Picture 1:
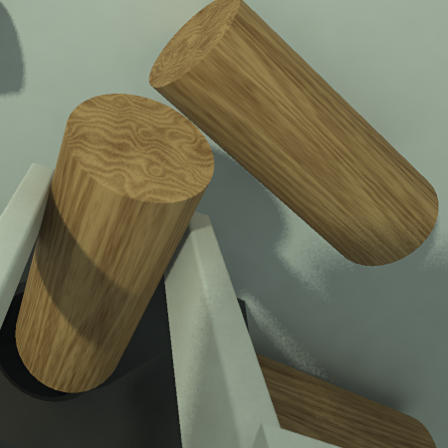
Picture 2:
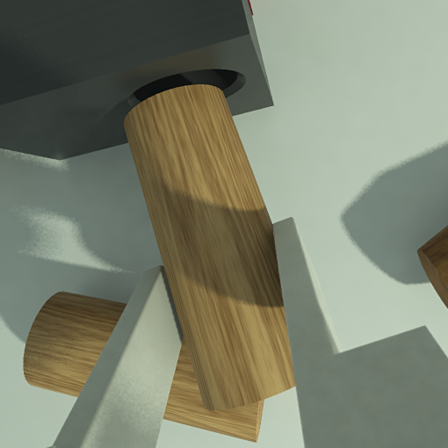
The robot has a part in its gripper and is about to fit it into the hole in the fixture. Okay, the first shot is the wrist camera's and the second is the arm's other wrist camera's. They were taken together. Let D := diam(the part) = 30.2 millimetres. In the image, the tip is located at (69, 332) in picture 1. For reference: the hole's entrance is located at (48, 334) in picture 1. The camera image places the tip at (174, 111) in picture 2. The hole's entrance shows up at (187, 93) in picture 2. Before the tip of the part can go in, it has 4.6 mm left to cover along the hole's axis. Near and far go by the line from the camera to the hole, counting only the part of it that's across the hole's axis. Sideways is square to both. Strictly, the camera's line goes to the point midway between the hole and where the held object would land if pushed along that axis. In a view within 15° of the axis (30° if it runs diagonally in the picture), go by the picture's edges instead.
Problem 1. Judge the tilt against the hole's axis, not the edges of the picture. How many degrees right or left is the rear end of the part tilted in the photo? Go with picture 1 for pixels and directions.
6° left.
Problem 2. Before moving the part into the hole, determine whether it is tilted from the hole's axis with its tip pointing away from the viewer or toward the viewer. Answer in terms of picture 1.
away
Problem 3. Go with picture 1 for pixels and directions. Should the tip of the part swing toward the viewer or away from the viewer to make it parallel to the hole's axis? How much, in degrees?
toward, 8°
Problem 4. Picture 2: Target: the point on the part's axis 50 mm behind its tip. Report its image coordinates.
(231, 284)
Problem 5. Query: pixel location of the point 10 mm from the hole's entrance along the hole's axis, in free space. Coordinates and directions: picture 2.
(194, 125)
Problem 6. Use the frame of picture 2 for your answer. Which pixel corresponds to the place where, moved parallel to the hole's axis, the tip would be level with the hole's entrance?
(171, 97)
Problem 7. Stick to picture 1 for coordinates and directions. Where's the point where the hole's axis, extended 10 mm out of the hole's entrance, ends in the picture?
(60, 314)
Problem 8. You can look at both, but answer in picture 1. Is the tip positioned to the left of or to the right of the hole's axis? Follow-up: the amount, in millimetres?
right, 5 mm
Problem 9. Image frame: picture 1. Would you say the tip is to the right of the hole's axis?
yes
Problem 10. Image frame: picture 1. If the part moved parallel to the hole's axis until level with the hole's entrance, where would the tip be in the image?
(64, 341)
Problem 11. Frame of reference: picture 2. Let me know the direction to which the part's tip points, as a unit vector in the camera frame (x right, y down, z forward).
[-0.32, -0.89, 0.32]
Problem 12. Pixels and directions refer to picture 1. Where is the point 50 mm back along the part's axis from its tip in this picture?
(112, 217)
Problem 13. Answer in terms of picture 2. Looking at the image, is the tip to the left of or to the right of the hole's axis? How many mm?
left, 5 mm
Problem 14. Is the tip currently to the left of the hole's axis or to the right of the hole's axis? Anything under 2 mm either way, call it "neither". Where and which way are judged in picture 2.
left
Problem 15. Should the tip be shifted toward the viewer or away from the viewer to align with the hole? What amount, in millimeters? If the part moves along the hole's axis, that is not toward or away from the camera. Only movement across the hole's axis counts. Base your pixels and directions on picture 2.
toward, 1 mm
